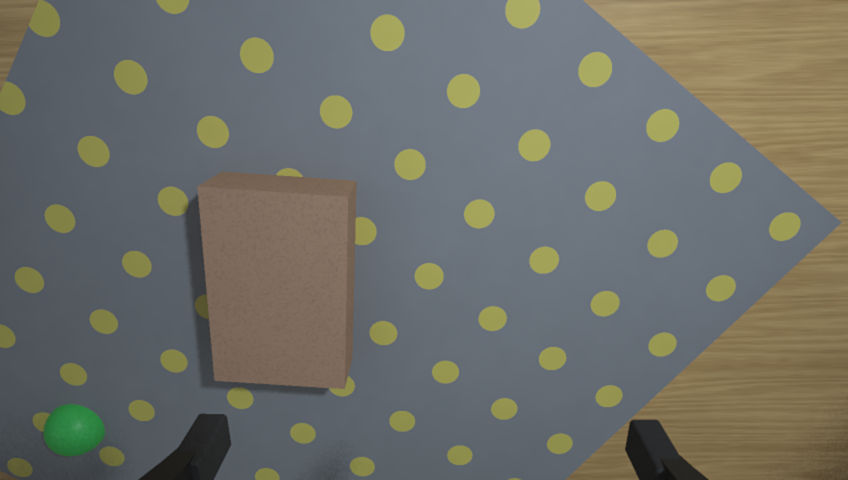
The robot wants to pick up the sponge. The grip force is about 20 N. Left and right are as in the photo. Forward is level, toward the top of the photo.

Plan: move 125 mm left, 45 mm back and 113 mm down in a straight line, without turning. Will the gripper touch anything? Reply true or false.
false
